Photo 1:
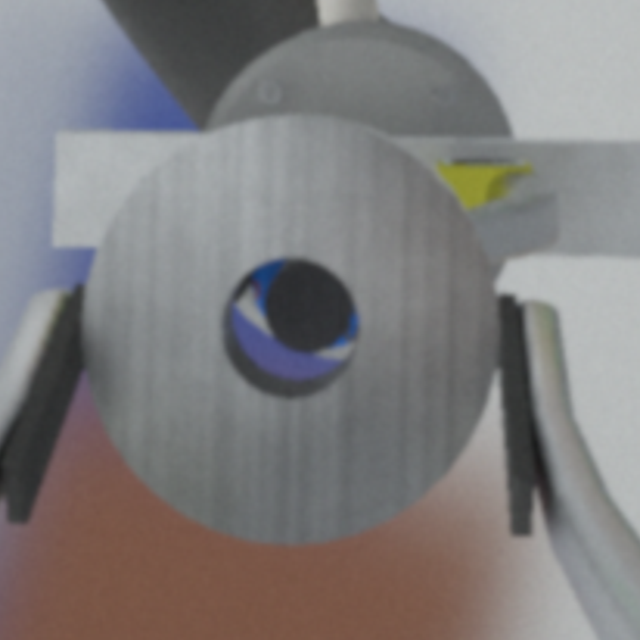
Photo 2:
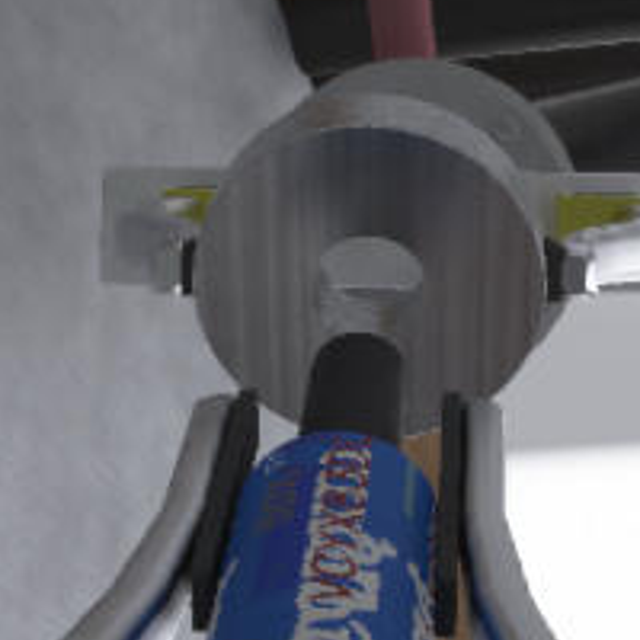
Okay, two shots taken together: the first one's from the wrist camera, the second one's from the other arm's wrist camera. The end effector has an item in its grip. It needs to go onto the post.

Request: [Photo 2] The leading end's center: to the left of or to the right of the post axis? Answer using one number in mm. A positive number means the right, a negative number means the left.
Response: -0.3
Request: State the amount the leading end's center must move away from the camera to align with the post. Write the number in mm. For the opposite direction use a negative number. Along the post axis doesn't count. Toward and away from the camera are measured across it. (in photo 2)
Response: 1.8
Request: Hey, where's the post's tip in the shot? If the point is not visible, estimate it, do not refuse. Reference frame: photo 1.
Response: [308, 307]
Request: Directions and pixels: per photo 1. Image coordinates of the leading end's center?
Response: [297, 312]
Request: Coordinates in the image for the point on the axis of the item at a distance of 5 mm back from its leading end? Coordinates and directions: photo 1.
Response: [293, 320]
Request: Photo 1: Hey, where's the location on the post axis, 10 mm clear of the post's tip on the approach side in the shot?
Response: [301, 323]
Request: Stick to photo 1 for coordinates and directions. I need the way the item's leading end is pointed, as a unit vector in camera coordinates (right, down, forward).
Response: [0.02, 0.09, 1.00]
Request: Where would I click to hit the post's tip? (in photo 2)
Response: [359, 374]
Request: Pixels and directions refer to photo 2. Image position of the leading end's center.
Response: [369, 289]
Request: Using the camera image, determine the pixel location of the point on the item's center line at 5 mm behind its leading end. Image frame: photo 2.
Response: [372, 268]
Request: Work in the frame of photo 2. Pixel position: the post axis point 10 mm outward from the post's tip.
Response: [366, 325]
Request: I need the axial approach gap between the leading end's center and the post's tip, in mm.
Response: 14.8 mm
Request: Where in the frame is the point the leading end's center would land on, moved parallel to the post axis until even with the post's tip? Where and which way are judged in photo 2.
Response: [359, 358]
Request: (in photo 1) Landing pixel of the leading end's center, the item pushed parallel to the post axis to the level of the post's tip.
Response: [308, 290]
